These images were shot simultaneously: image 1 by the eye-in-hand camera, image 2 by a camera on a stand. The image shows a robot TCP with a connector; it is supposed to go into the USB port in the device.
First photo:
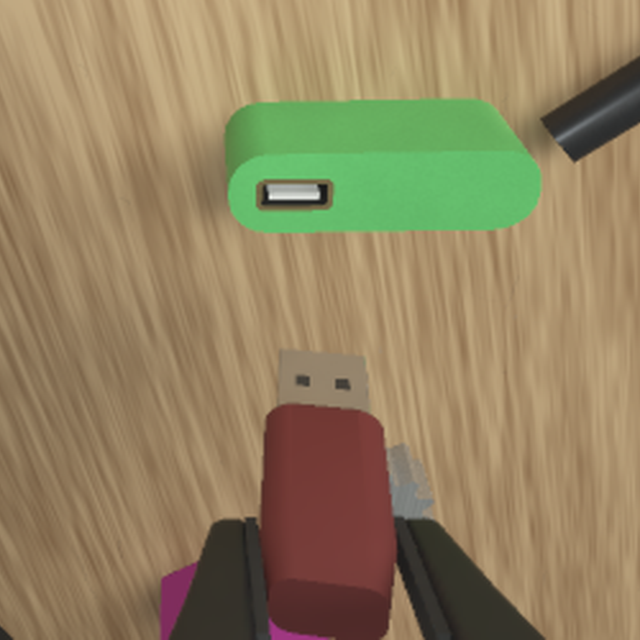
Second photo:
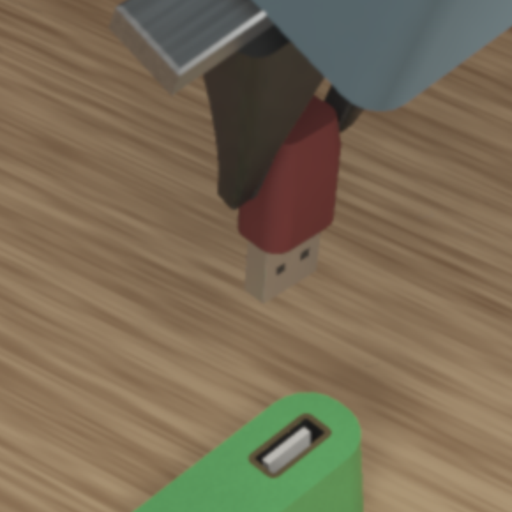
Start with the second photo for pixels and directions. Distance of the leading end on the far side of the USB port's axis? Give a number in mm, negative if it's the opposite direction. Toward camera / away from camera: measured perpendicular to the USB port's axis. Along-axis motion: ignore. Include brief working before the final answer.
The second photo: leading end at [280, 280], USB port at [289, 445]
The first photo: leading end at [321, 363], USB port at [294, 195]
Let g be the gap along the axis, d the offset away from the second photo's camera, and s the offset to the right in the second photo
s ≈ 0.2 mm
In the second photo it looks 26.0 mm out along the axis: 0.63 g + 0.77 d = 26.0
In the first photo it looks -1.1 mm across the axis (right is positive): -0.8 d - 0.61 s = -1.1
Solving: g = 39.8 mm, d = 1.2 mm
So: 1.2
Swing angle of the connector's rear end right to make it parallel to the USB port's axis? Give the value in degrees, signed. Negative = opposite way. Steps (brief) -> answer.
Leading end at [280, 280]
30 mm back along its center line: [293, 136]
If it were straight, that would be at [271, 146]
The difference has a component of 22.3 px right
At about 6.64 px/mm, that's 22.3 / 6.64 = 3.4 mm
Its rear end leans asin(3.4 / 30) = 7° that way, so its leading end points left
So: -7
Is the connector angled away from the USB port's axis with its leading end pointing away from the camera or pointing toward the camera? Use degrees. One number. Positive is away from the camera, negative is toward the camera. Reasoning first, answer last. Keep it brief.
Leading end at [280, 280]
30 mm back along its center line: [293, 136]
If it were straight, that would be at [271, 146]
The difference has a component of 9.6 px away from the camera
At about 4.69 px/mm, that's 9.6 / 4.69 = 2.0 mm
Its rear end leans asin(2.0 / 30) = 4° that way, so its leading end points toward the camera
So: -4
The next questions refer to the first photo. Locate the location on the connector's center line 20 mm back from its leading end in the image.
[324, 491]
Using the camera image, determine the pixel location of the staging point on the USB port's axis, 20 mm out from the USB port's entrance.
[309, 266]
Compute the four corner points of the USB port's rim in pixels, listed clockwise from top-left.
[261, 184], [327, 183], [326, 205], [261, 206]
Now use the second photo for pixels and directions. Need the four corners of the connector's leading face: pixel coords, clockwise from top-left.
[243, 290], [297, 256], [317, 271], [262, 305]
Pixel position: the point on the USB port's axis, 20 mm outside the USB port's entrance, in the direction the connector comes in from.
[284, 367]
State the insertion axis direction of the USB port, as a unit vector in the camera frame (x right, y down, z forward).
[0.08, 0.66, 0.74]
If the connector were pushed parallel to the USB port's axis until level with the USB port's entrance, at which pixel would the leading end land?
[290, 439]
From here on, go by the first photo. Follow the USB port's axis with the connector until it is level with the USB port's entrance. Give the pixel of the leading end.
[289, 198]
